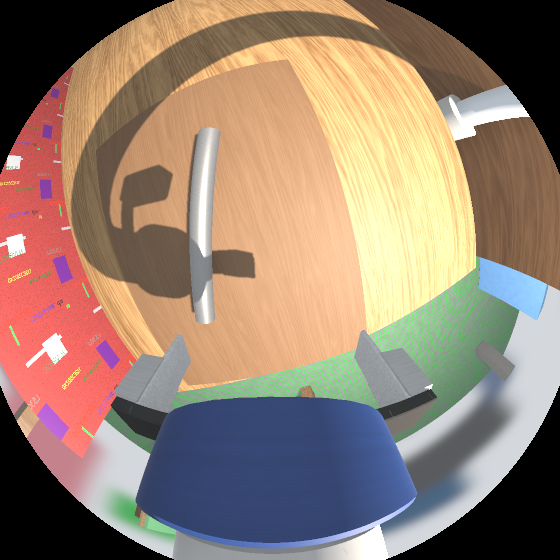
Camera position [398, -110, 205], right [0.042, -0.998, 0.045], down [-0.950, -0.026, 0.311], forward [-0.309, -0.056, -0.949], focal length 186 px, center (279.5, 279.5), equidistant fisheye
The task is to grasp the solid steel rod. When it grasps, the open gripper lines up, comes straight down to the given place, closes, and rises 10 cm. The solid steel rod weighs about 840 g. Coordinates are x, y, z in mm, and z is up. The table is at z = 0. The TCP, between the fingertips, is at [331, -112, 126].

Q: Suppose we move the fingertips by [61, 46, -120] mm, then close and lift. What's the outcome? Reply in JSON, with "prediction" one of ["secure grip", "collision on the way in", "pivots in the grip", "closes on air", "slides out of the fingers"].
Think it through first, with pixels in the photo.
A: Open fingertips: [188, 230] and [275, 224]
Their height above the table: 6 mm
Way in: clear.
The fingers overlap it by 19 mm from their tips.
Width at the pads: 25 mm
Once gripped, the pads press on it head-on.
Weight: about 840 g
Center of mass: [200, 227], 2 mm horizontally from the middle of where it's gripped
The pads can hold that.
Answer: {"prediction": "secure grip"}
